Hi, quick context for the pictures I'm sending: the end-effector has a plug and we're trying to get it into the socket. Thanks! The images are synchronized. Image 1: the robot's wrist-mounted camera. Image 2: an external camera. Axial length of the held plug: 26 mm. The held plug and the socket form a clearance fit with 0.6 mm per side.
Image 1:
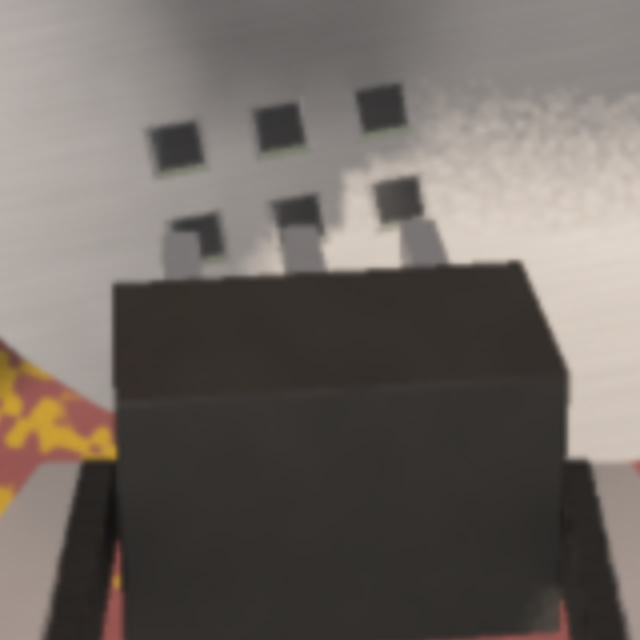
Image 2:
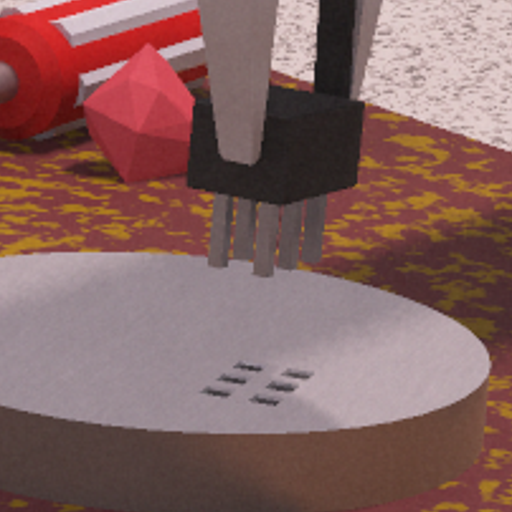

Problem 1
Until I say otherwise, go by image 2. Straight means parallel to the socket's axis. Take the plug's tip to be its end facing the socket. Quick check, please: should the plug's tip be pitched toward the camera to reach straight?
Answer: No

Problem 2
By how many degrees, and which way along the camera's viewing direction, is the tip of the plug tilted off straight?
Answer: 3° toward the camera
